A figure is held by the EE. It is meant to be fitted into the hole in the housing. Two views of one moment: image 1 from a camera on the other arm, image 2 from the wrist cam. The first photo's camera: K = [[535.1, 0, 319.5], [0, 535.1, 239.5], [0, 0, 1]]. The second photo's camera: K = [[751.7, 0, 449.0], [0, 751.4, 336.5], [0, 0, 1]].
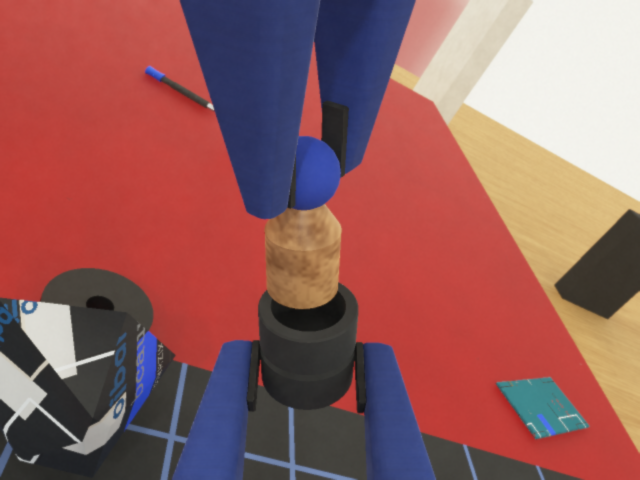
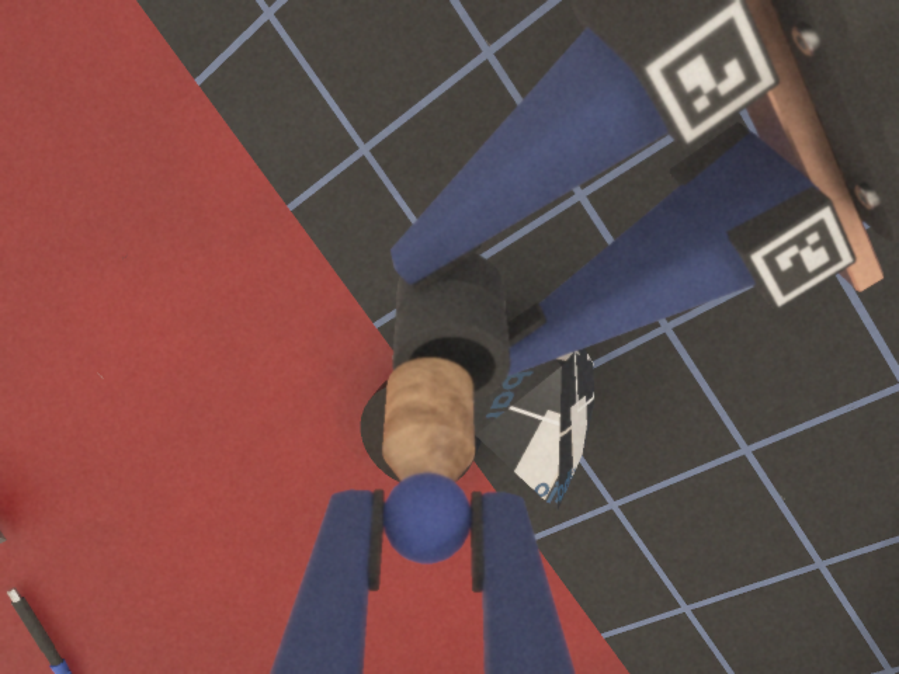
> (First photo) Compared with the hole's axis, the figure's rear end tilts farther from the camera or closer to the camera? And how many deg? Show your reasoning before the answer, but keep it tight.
If it were straight, the figure would be seen about 50° from end-on
It's seen about 51° from end-on
Its rear end leans 51 - 50 = 1° farther from the camera, so its leading end points closer to the camera
=> farther, 1°
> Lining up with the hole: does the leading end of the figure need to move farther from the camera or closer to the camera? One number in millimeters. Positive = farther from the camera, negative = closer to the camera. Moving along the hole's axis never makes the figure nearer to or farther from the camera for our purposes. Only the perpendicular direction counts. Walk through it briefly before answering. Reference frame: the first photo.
The first photo: leading end at [302, 286], hole at [308, 304]
The second photo: leading end at [430, 385], hole at [451, 367]
Let g be the gap along the axis, d the offset away from the first photo's camera, and s the offset to the right in the first photo
s ≈ -1.4 mm
In the first photo it looks 4.3 mm out along the axis: 0.75 g + 0.66 d + 0.01 s = 4.3
In the second photo it looks -4.2 mm across the axis (right is positive): -0.81 d - 0.59 s = -4.2
Solving: g = 0.3 mm, d = 6.2 mm
=> -6.2
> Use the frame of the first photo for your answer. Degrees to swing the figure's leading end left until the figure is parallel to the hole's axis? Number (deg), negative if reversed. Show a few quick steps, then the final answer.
Leading end at [302, 286]
30 mm back along its center line: [303, 171]
If it were straight, that would be at [303, 171]
The difference has a component of 0.4 px right
At about 4.97 px/mm, that's 0.4 / 4.97 = 0.1 mm
Its rear end leans asin(0.1 / 30) = 0° that way
=> 0
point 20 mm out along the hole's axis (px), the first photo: [309, 230]
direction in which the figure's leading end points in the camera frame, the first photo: [-0.03, 0.82, 0.57]
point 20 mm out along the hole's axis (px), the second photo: [452, 453]
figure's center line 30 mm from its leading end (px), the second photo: [427, 520]
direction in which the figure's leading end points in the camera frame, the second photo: [0.00, -0.71, 0.70]
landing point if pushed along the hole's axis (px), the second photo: [430, 384]
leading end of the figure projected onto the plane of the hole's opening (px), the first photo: [302, 287]
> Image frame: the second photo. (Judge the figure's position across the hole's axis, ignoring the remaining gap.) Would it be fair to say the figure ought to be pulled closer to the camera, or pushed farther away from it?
pulled
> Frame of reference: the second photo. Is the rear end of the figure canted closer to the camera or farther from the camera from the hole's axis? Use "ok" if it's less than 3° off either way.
ok
